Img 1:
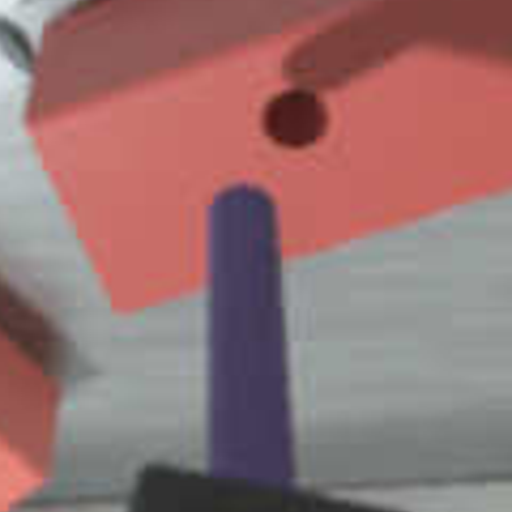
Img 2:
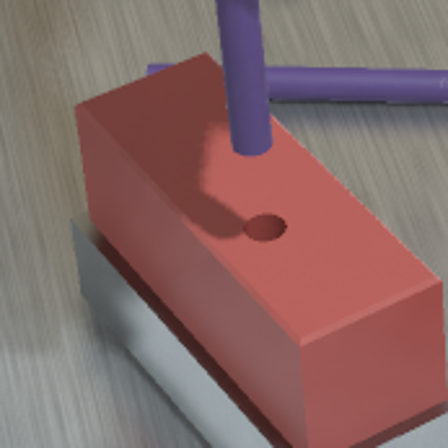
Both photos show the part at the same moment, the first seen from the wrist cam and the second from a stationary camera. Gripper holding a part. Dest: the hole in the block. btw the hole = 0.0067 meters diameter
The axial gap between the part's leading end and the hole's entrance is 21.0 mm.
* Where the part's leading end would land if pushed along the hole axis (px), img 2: (262, 251)
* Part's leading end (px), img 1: (242, 214)
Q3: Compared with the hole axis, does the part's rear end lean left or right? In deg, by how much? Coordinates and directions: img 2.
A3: 0°
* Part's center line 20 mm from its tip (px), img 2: (240, 35)
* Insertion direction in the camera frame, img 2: [0.03, 0.81, 0.58]
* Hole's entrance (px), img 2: (265, 227)
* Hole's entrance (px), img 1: (295, 119)
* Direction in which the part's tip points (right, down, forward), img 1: [0.00, -0.43, 0.90]
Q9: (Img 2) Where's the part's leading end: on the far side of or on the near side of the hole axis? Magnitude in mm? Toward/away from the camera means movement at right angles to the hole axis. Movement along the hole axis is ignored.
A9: Near side, 5.6 mm
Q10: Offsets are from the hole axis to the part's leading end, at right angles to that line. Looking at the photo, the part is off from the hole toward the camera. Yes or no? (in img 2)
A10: Yes
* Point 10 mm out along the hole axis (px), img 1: (299, 168)
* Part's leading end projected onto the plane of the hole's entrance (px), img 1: (240, 107)
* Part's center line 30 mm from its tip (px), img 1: (249, 423)
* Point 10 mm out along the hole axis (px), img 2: (260, 177)
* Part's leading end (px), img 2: (252, 143)
